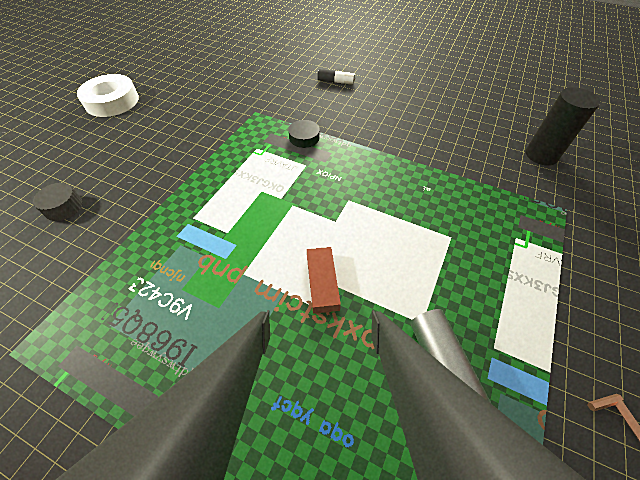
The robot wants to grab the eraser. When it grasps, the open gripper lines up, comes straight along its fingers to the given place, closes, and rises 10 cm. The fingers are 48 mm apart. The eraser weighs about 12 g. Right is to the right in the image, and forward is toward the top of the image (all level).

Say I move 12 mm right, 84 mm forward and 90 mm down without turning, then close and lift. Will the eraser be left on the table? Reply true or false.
false

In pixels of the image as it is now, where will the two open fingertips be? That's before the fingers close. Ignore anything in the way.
(306, 268) and (363, 268)

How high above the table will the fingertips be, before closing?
15 mm

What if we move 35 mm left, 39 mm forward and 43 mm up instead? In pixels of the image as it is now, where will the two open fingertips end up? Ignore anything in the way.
(184, 202) and (294, 202)

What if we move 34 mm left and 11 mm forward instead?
(202, 302) and (300, 302)

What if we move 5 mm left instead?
(259, 324) and (361, 324)

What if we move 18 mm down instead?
(274, 337) and (367, 337)
